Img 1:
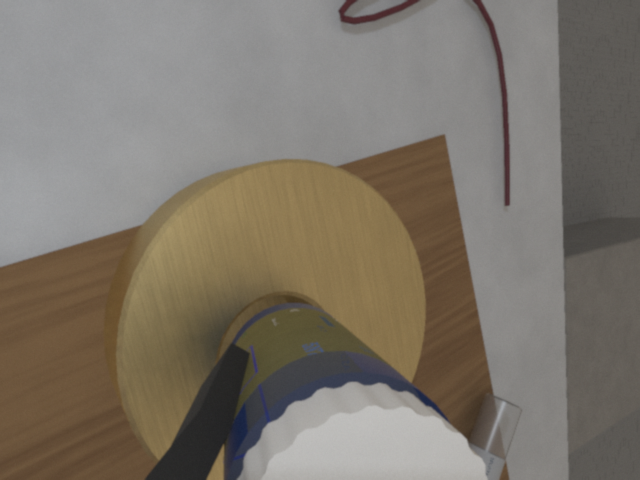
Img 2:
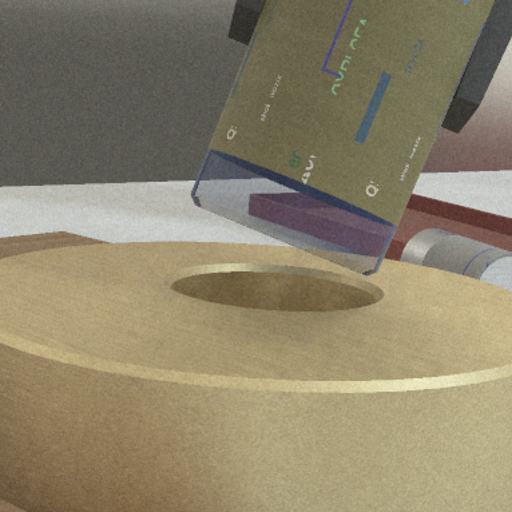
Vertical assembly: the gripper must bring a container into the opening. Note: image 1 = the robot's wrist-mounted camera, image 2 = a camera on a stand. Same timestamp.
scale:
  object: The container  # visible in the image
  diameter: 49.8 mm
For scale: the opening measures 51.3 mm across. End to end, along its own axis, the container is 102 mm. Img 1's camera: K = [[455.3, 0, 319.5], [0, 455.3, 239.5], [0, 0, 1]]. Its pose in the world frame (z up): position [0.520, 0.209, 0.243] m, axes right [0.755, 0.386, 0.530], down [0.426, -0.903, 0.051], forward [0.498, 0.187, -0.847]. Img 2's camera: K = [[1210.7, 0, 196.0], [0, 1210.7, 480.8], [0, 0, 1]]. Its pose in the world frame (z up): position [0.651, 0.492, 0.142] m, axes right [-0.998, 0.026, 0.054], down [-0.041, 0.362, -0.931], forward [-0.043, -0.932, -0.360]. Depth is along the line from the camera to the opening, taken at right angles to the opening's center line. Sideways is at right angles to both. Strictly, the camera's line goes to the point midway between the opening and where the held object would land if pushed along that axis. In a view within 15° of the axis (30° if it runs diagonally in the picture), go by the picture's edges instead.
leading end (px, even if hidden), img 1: [290, 366]
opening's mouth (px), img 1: [280, 357]
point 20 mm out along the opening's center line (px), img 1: [305, 372]
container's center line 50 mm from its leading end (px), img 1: [315, 419]
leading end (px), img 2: [281, 240]
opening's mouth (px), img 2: [273, 285]
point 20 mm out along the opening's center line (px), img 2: [279, 204]
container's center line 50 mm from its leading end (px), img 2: [362, 42]
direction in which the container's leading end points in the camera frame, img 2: [-0.37, 0.90, 0.20]
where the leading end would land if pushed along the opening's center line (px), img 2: [277, 285]
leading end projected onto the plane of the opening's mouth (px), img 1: [277, 358]

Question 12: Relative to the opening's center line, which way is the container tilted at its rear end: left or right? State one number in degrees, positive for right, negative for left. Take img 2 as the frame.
18

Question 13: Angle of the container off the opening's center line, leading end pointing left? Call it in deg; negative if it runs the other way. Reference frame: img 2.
18

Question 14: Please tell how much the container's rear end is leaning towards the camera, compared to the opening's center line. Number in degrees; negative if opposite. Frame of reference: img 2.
-10

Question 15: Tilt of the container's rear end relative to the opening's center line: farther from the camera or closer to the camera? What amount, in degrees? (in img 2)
farther, 10°

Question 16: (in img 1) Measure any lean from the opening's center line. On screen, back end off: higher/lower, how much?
Lower, 10°

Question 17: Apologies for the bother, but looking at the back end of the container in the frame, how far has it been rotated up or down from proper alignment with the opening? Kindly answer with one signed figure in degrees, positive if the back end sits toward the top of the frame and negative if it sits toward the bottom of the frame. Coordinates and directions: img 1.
-10°
